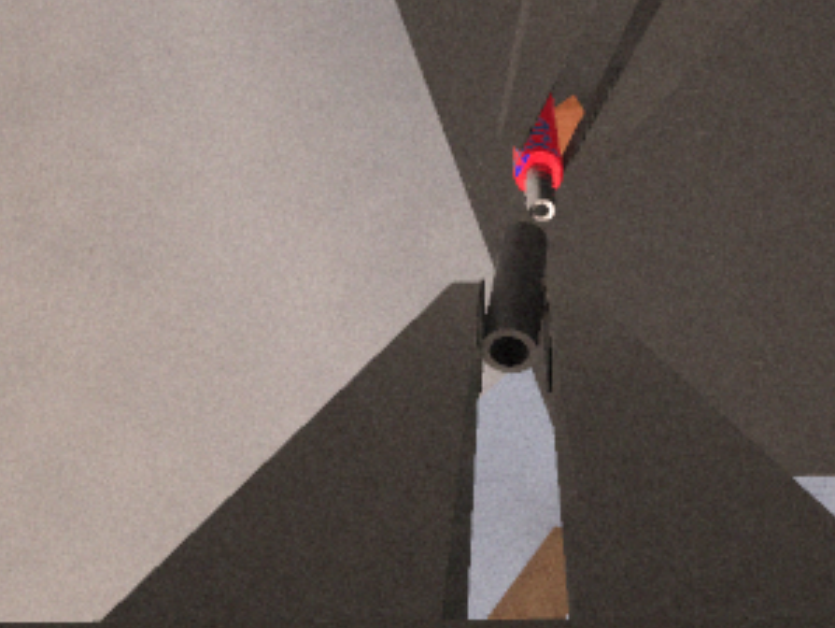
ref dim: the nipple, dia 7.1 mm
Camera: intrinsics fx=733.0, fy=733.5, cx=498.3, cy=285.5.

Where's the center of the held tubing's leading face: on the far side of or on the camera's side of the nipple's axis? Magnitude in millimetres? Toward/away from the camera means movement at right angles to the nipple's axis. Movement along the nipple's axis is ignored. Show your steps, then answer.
Leading end at (524, 241), nipple at (541, 210)
Gap along the axis ≈ 3.8 mm
Pushed straight on, it lands at (523, 233)
Its miss has a component of 21.2 px away from the camera
Scale that way ≈ 3.7 px/mm
Offset = 21.2 / 3.7 = 5.7 mm
=> Far side, 5.7 mm
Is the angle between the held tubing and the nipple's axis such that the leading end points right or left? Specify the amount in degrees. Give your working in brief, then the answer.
Leading end at (524, 241)
30 mm back along its center line: (513, 321)
If it were straight, that would be at (527, 321)
The difference has a component of 14.2 px left
At about 5.03 px/mm, that's 14.2 / 5.03 = 2.8 mm
Its tail end leans asin(2.8 / 30) = 5° that way, so its leading end points right
=> Right, 5°
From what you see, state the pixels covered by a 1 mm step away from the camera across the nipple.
3.8
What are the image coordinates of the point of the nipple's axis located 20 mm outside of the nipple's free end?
(545, 257)
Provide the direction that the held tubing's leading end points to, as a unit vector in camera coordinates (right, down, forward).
[0.10, -0.58, 0.81]
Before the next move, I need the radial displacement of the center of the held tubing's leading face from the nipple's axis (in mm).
7.3 mm
